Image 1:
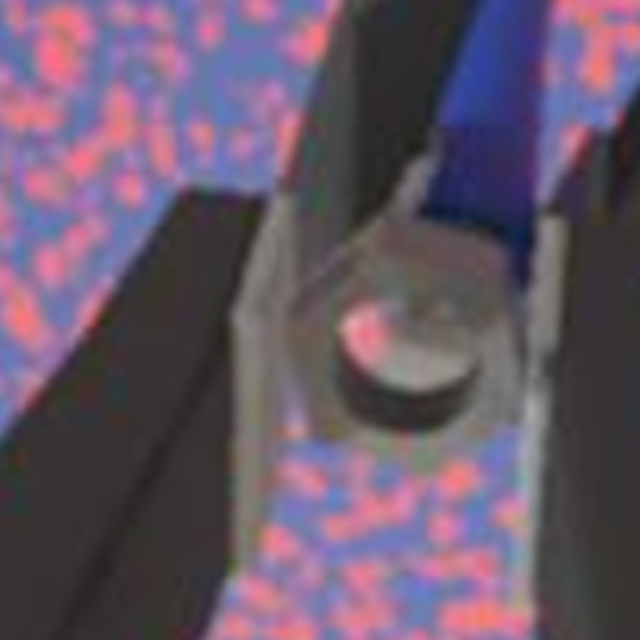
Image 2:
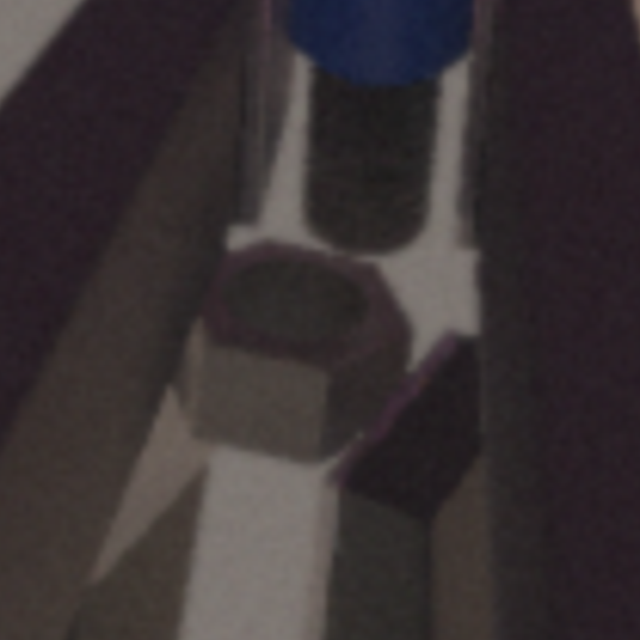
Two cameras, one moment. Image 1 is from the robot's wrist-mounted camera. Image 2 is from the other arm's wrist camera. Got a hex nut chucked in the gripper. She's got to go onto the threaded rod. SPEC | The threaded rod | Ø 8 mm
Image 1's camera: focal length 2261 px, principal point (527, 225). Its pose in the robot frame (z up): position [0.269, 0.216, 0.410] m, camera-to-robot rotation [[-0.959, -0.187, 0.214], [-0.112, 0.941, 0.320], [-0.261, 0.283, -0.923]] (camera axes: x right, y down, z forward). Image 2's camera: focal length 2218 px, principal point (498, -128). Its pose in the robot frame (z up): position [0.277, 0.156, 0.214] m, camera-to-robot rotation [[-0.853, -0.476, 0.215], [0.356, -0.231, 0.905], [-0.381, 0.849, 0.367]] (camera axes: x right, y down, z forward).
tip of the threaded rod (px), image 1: (439, 372)
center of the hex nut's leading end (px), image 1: (414, 321)
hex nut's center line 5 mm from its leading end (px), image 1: (408, 355)
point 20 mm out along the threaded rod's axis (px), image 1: (411, 570)
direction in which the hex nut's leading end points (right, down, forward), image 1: [0.03, -0.35, 0.94]
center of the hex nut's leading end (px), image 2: (295, 298)
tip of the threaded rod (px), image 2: (364, 220)
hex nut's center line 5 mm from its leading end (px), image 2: (285, 369)
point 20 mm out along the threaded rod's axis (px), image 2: (343, 467)
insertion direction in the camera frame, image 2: [0.10, -0.88, -0.46]
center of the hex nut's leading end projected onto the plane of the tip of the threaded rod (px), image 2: (298, 258)
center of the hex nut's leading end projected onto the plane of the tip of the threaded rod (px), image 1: (419, 296)
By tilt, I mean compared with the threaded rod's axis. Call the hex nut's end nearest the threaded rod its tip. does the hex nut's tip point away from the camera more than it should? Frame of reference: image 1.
yes
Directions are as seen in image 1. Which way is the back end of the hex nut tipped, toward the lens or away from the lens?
Toward the lens
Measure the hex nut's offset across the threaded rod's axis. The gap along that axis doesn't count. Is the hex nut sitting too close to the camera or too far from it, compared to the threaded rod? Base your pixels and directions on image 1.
Too close
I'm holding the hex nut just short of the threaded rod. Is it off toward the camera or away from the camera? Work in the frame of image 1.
It's off toward the camera.
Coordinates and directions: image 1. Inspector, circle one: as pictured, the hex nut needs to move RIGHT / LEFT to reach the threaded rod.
Right
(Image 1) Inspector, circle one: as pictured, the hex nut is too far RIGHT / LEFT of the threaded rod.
Left
